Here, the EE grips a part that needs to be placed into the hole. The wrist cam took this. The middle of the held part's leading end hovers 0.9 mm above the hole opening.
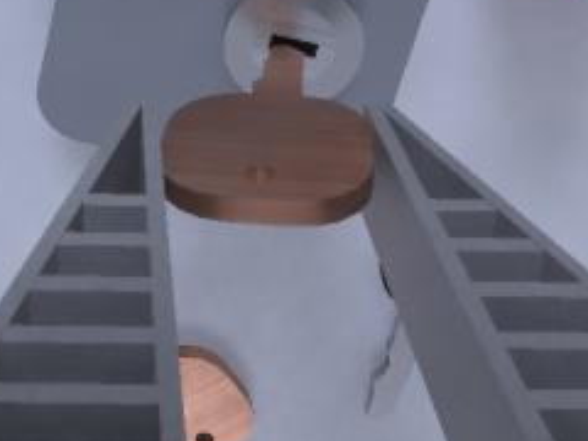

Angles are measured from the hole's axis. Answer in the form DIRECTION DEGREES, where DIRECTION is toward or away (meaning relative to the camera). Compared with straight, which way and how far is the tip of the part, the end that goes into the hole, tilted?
away 5
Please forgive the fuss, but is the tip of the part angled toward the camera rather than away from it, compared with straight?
No
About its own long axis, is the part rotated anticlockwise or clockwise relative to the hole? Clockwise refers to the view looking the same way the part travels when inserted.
Anticlockwise
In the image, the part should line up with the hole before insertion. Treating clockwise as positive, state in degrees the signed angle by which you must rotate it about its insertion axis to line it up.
+16°
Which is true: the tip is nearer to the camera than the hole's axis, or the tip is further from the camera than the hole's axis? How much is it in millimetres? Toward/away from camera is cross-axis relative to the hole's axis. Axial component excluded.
Further, 0.1 mm
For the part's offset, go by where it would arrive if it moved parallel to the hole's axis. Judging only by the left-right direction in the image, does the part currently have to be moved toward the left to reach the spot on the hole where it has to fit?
No
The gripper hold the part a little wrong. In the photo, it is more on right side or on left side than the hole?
Left side
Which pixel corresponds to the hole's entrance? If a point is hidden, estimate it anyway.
[293, 46]
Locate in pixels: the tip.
[281, 52]
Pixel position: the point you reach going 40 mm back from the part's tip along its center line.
[259, 189]
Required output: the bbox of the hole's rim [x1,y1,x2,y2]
[267, 33, 319, 58]
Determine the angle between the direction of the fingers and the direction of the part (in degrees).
14°
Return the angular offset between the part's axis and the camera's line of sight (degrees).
24°
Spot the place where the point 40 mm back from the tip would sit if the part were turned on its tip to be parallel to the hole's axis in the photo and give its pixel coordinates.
[315, 208]
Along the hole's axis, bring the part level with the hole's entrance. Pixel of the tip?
[281, 49]
